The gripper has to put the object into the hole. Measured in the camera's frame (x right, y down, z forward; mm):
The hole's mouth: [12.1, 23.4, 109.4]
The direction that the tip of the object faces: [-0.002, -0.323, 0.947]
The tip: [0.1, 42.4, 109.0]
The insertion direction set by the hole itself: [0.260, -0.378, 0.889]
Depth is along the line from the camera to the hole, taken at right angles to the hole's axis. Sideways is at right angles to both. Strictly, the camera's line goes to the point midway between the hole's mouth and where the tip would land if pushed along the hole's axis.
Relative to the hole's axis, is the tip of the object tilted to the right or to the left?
left

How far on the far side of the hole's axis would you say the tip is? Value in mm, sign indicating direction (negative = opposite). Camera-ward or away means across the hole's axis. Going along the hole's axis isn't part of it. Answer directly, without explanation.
+19

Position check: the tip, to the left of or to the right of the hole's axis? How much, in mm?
5 mm left

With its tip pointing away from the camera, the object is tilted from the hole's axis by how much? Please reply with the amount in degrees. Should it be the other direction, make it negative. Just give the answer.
+8
